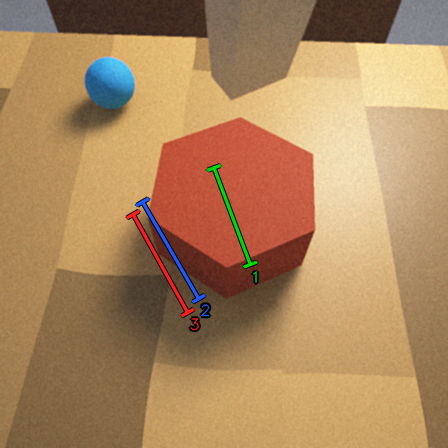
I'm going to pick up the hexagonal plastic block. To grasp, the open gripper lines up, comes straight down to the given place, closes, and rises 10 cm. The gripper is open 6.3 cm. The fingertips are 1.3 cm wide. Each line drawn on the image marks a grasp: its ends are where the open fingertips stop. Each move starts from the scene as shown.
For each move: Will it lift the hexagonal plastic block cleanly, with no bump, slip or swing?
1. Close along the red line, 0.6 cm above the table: No
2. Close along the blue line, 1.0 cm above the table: No
